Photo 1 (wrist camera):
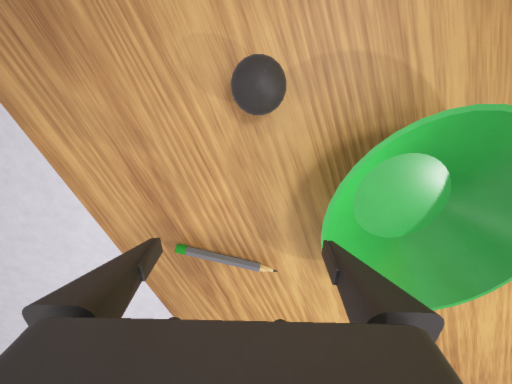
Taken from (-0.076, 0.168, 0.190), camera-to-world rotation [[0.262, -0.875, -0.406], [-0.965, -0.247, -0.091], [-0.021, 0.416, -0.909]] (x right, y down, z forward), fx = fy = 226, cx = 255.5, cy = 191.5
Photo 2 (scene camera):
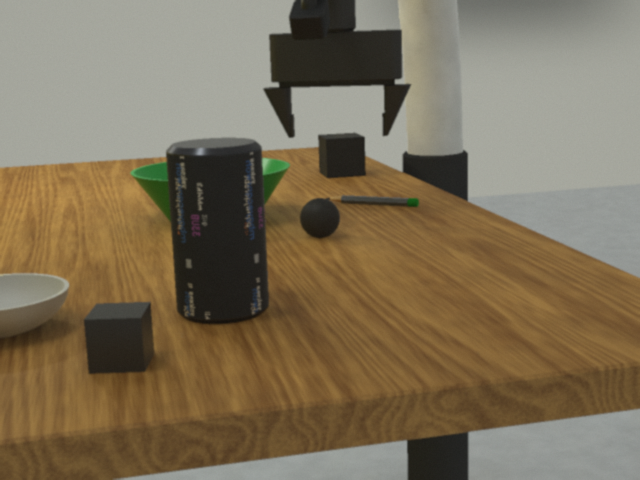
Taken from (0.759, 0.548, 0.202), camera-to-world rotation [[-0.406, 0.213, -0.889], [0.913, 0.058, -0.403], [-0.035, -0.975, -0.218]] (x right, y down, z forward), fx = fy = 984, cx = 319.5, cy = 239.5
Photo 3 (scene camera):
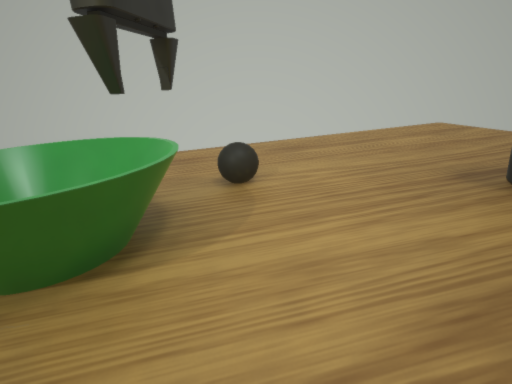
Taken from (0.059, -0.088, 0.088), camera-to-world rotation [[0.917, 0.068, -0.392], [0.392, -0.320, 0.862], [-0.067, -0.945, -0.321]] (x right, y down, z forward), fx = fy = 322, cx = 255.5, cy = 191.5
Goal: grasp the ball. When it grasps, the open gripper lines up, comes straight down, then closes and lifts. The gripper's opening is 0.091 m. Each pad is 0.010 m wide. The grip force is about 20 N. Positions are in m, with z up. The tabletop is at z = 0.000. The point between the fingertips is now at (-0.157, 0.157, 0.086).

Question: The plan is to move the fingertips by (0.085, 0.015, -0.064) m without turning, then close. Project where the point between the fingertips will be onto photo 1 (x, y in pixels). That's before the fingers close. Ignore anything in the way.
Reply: (257, 80)

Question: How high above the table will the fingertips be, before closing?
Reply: 0.023 m

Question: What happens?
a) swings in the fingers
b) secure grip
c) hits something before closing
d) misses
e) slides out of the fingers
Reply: b
